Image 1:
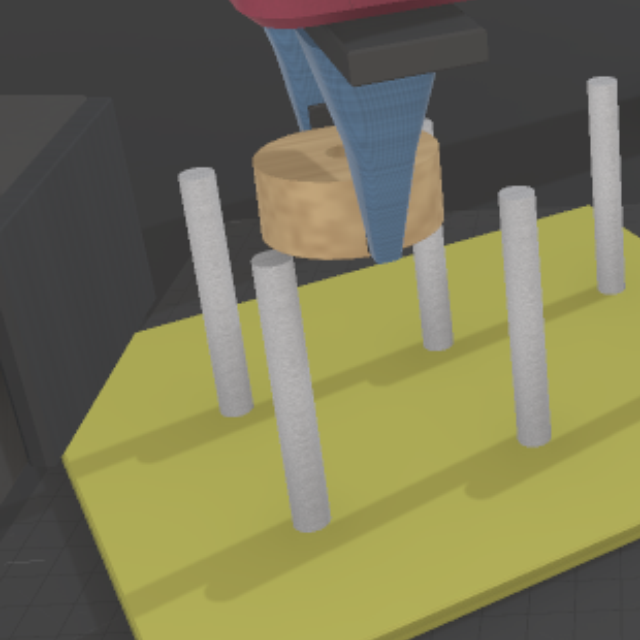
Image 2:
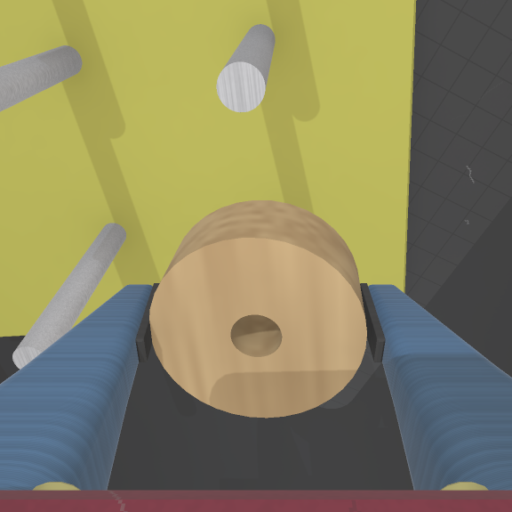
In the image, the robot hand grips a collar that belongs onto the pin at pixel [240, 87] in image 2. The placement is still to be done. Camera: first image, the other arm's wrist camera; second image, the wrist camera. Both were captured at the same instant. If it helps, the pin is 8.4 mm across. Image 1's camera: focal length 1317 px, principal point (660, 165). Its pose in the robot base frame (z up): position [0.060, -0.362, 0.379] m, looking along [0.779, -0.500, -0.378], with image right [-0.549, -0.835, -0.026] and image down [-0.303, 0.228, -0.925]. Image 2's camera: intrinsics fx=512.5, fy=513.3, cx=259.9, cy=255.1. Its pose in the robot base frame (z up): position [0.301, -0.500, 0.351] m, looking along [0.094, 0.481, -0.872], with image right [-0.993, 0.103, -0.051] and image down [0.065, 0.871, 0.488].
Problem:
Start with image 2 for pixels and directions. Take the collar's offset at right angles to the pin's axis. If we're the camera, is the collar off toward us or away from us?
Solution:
away from us

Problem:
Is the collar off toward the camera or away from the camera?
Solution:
away from the camera

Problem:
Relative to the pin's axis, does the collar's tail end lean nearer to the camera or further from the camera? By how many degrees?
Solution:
nearer, 1°

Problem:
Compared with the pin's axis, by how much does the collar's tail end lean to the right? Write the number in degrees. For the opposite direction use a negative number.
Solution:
-2
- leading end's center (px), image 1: (354, 224)
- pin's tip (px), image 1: (516, 192)
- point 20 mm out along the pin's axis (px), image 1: (510, 110)
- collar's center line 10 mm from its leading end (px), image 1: (349, 180)
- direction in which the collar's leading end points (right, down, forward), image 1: [0.02, 0.94, 0.33]
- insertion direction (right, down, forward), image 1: [0.03, 0.93, 0.38]
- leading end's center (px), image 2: (264, 287)
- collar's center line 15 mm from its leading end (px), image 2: (257, 331)
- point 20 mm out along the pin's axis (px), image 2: (228, 117)
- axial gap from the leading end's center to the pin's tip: 3 mm
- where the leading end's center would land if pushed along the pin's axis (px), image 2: (264, 280)
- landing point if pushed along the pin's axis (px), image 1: (355, 236)
